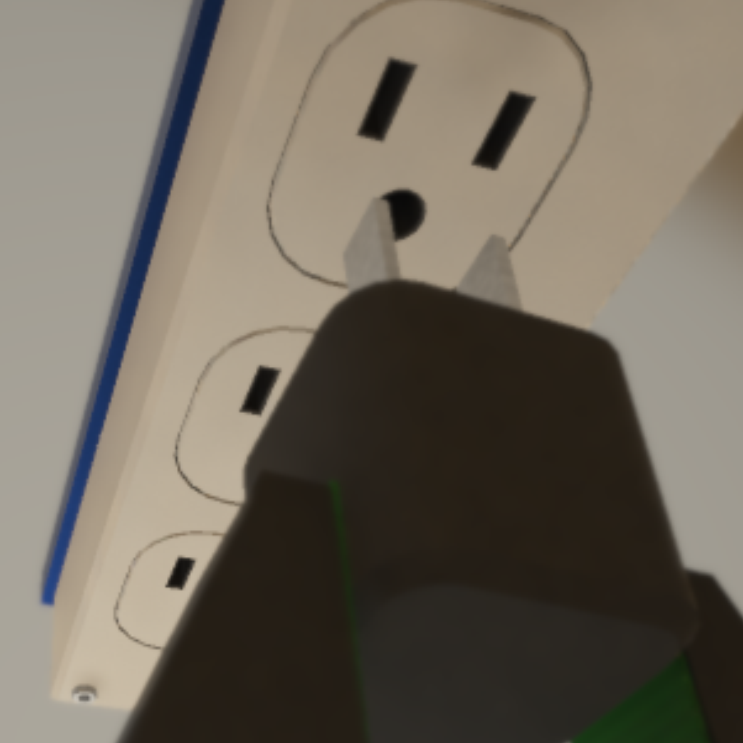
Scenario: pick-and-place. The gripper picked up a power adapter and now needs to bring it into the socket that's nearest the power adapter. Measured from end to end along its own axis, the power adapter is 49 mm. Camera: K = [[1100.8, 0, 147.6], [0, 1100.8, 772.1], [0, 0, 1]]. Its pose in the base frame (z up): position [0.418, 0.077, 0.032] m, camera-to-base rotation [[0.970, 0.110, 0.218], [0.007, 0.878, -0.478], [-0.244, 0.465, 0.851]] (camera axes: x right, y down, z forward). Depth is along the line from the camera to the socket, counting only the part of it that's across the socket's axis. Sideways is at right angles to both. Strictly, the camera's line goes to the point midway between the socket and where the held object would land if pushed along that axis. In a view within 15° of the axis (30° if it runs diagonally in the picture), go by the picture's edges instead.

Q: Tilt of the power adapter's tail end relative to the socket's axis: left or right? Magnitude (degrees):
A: 0.0 deg

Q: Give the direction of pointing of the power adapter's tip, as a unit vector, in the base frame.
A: [0.00, -1.00, 0.00]

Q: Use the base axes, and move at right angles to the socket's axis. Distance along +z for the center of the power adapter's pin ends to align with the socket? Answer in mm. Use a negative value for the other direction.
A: -5

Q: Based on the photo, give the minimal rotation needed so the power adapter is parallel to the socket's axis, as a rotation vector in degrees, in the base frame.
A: [0, 0, 0]

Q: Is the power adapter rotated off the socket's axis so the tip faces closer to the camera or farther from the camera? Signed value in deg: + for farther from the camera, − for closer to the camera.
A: 0.0

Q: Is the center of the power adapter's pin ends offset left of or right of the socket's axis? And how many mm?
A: left, 5 mm

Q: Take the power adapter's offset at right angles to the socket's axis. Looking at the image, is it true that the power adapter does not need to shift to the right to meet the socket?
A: No

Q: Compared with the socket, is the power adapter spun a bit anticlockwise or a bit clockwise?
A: clockwise

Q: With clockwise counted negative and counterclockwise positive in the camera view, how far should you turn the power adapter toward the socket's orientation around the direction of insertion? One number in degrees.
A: +3.6°
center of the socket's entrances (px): (421, 164)
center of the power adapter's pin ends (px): (396, 287)
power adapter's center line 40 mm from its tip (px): (451, 604)
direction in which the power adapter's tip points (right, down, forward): [-0.01, -0.88, 0.48]
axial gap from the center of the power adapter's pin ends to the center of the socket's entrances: 13 mm
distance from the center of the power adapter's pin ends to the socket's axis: 6 mm
